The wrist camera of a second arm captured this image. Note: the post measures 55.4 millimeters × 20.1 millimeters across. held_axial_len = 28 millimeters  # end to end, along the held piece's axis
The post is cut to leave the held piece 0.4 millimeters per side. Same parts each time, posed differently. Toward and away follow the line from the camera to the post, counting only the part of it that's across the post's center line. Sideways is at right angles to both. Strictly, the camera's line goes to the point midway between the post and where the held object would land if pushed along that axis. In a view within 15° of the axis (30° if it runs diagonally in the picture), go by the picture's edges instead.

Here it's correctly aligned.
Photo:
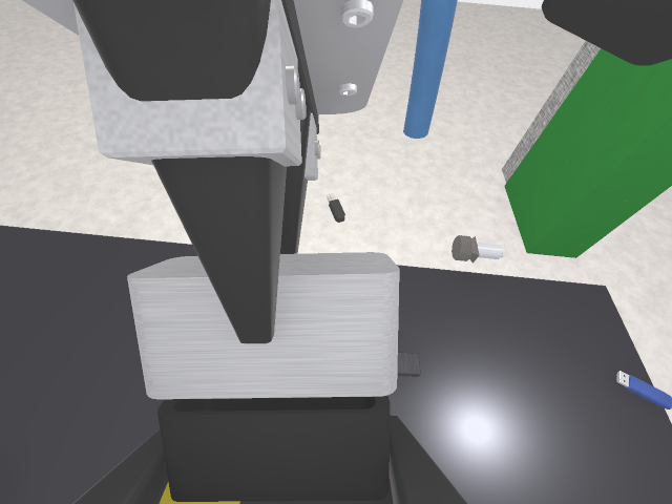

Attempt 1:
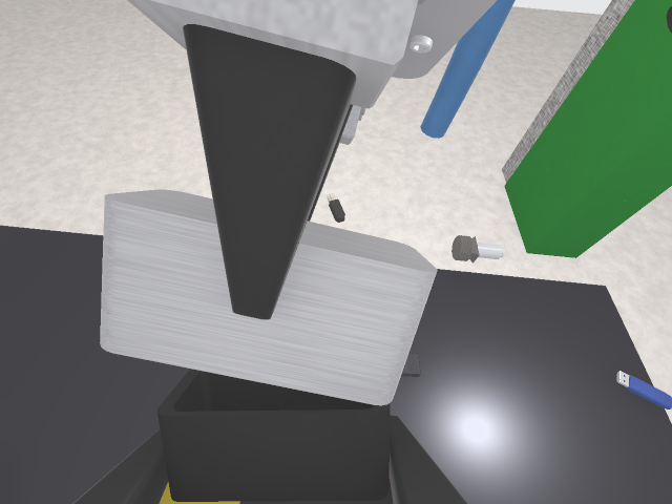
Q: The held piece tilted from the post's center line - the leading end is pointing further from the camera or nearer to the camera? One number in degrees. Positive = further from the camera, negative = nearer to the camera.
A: 7
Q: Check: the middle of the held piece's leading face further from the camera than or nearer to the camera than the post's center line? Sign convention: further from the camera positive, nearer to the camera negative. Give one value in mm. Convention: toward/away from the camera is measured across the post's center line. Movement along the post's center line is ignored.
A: -8
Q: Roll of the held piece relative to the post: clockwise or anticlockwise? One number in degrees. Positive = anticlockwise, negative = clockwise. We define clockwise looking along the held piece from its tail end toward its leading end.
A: 1
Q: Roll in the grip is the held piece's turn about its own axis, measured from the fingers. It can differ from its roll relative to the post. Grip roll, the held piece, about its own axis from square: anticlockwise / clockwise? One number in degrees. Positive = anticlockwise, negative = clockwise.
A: 0
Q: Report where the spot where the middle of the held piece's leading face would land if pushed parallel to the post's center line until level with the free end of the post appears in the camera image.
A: [265, 409]
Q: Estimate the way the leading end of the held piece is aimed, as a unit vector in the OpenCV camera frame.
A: [-0.23, 0.94, 0.26]
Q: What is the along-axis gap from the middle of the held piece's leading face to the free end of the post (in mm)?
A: 16

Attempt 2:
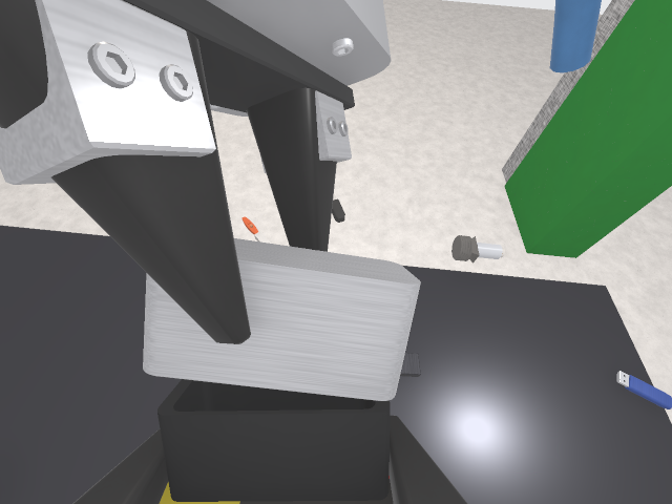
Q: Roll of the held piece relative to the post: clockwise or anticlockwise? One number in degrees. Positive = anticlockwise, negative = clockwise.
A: 3
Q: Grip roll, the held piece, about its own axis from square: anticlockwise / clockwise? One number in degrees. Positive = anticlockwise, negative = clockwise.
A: 27
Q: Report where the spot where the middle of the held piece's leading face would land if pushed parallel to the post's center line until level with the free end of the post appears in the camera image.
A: [279, 386]
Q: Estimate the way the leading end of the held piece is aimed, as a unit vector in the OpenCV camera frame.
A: [-0.16, 0.97, 0.19]
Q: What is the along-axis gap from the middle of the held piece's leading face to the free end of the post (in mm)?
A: 7

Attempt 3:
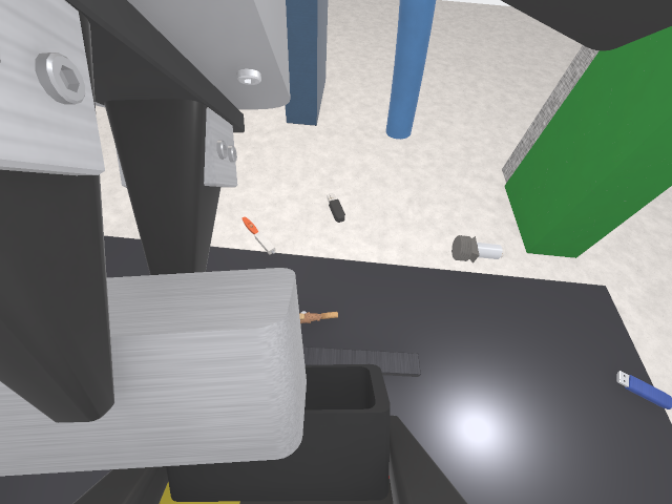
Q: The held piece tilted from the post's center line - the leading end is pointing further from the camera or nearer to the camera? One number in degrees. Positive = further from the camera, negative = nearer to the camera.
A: 8
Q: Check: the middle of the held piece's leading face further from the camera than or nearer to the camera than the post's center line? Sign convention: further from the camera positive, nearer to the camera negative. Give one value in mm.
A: -5
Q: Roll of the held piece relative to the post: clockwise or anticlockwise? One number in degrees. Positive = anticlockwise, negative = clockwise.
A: 2
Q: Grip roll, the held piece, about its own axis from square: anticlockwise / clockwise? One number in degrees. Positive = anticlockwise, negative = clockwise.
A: 0
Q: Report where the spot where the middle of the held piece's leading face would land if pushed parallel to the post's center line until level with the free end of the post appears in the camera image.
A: [172, 427]
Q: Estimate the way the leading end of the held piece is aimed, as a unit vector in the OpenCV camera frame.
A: [0.05, 0.93, 0.35]
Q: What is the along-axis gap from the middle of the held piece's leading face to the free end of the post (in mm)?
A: 3

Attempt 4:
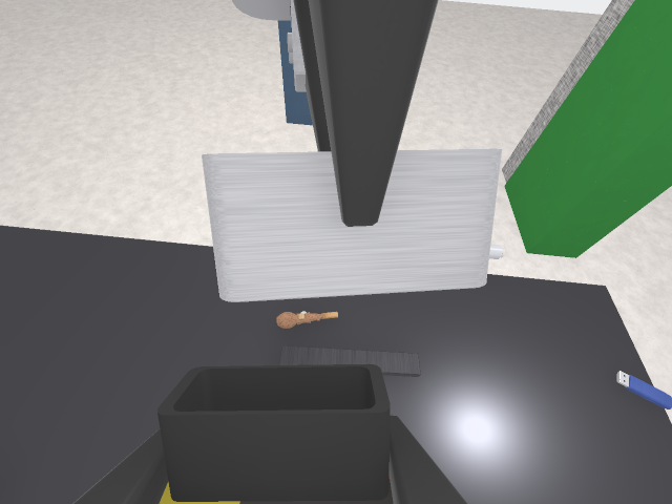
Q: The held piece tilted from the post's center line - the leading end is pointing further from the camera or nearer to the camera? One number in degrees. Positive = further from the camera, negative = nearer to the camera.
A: 4
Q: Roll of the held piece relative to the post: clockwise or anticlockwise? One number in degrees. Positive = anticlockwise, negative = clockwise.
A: 6
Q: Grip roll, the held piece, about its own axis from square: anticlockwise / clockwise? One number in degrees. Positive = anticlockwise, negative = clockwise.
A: 0
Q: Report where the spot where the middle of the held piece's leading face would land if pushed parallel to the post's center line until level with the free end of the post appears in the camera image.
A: [352, 384]
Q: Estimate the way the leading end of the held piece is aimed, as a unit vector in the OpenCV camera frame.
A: [0.02, 0.97, 0.26]
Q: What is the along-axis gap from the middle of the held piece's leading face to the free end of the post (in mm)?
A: 29

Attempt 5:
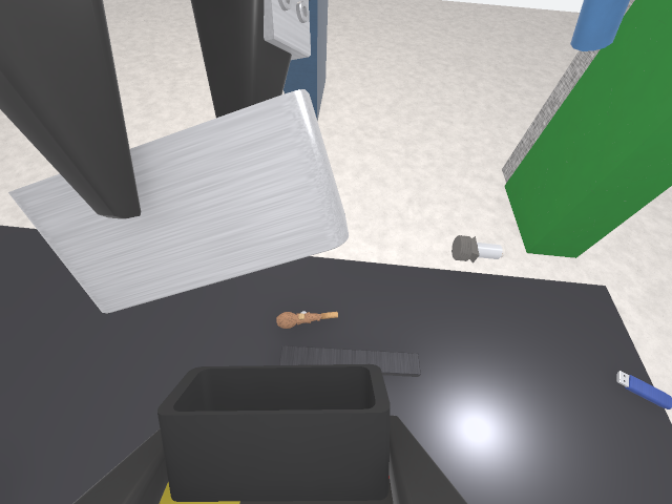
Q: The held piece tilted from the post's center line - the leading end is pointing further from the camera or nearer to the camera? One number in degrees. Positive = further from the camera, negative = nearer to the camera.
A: 9
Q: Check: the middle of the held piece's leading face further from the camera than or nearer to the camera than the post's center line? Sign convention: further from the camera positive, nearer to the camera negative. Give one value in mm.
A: 3
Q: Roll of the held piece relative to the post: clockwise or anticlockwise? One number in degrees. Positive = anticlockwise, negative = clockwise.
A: -1
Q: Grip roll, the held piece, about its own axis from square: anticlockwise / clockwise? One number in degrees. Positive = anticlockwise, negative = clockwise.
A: 23
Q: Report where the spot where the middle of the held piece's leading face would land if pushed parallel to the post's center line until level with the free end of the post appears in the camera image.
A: [242, 386]
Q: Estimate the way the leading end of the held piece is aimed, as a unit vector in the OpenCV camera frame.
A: [0.29, 0.86, 0.42]
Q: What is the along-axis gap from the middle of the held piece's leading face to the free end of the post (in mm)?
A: 34

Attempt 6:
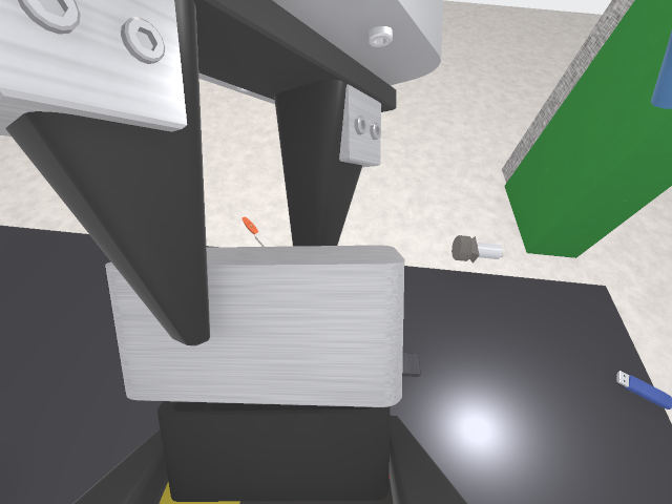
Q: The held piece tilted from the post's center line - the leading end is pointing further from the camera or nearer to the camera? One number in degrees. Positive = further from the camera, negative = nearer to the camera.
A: -1
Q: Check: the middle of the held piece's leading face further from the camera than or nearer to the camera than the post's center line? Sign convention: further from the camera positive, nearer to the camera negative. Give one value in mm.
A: -6
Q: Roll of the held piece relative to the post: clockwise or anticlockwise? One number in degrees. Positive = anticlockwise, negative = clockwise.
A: -4
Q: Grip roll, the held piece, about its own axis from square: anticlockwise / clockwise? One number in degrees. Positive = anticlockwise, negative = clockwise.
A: 31
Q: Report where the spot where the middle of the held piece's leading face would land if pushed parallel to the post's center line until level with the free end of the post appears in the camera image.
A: [273, 404]
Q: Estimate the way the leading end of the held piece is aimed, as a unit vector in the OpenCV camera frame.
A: [0.02, 0.98, 0.18]
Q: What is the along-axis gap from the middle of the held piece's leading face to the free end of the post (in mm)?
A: 8

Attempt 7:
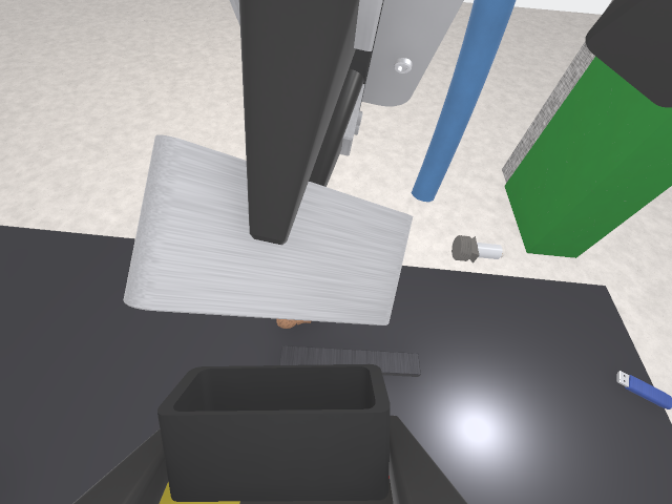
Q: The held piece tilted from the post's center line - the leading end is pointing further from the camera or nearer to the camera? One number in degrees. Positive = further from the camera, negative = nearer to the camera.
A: -6
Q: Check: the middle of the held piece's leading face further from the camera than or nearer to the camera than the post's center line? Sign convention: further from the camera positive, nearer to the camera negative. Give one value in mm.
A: -3
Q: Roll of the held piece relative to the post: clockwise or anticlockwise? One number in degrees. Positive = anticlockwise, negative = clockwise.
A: 30
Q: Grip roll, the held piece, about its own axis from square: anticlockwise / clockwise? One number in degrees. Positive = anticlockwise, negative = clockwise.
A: 30
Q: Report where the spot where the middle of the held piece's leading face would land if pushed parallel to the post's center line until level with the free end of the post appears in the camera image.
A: [278, 392]
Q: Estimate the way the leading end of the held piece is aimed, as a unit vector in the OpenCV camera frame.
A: [-0.21, 0.98, 0.04]
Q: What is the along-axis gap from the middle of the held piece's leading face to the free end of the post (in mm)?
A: 24
